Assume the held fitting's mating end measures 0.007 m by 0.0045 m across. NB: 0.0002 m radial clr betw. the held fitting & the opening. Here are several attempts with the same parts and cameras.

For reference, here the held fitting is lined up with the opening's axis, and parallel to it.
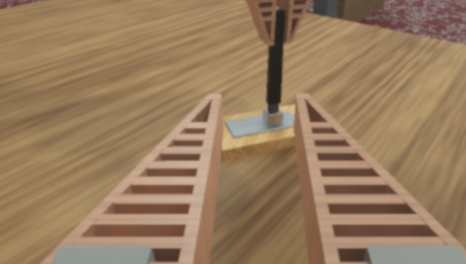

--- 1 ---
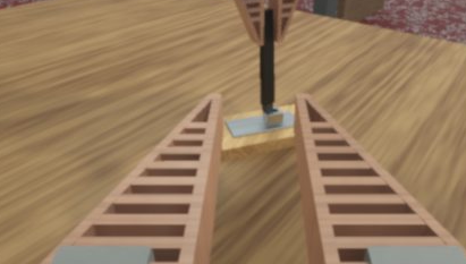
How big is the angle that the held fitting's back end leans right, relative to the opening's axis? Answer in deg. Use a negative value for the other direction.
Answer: -2.6

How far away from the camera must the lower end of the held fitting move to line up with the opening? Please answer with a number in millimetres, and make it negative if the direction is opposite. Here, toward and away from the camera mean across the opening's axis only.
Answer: 2

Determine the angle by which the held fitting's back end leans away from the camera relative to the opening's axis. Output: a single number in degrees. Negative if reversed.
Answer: 1.9

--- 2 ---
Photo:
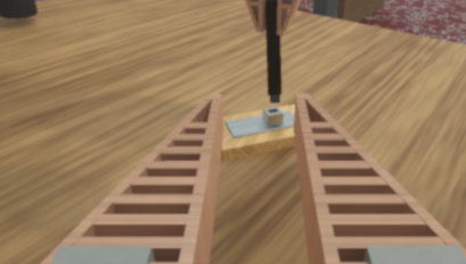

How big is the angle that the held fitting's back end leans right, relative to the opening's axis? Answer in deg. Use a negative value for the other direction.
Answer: -3.7

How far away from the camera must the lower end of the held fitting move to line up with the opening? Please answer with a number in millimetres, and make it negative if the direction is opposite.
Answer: 1

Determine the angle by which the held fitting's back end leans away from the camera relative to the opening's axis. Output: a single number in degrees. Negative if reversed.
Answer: -2.0

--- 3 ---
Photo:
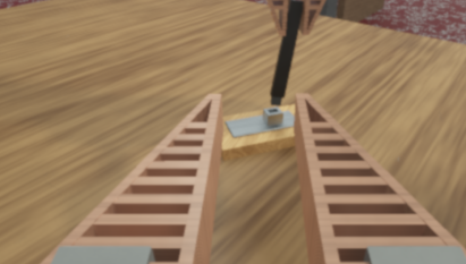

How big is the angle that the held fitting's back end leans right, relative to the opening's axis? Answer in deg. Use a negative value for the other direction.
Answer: 8.4

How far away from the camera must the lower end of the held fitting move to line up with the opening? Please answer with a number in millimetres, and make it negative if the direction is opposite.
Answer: 3

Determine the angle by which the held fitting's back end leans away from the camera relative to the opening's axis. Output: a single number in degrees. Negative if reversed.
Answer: 3.8

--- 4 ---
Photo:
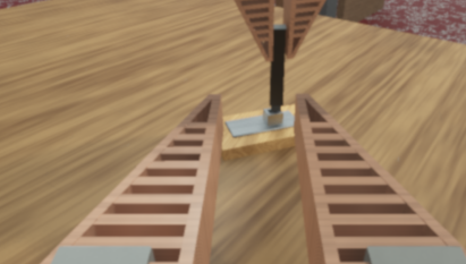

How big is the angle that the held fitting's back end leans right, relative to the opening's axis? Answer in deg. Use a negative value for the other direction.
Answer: -0.7

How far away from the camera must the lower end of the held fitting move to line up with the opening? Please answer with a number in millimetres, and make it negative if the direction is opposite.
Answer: -1

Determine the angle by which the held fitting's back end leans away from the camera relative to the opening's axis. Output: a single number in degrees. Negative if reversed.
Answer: -19.0

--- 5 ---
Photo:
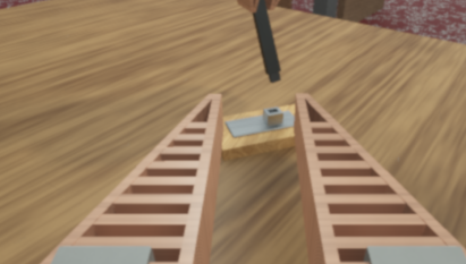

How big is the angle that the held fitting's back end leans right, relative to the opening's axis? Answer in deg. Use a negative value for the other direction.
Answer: -14.6

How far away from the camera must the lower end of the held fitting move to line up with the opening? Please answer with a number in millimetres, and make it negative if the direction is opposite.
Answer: -4

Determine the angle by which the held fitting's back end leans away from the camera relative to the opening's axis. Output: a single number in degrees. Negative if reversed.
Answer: 5.7

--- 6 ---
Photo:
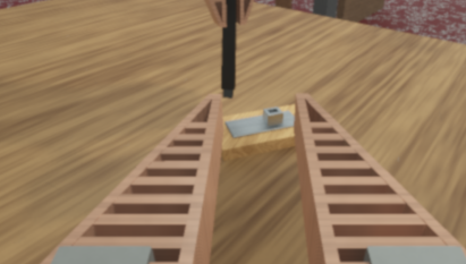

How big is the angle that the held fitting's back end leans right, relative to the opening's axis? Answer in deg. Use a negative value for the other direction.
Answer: 1.9

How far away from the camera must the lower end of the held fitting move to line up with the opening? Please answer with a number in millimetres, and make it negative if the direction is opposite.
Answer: -2

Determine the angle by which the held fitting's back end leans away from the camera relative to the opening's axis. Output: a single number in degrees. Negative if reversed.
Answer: 6.0

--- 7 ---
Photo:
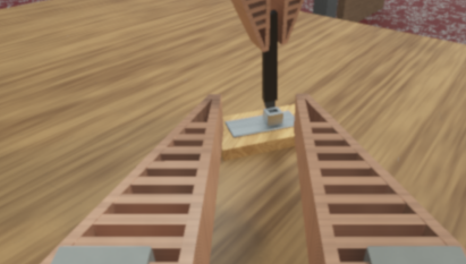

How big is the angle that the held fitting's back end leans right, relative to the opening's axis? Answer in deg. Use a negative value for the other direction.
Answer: -1.6

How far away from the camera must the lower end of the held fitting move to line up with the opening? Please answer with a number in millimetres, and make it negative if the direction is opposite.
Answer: 7

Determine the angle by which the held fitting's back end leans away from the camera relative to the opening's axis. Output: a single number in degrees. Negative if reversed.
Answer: -13.4
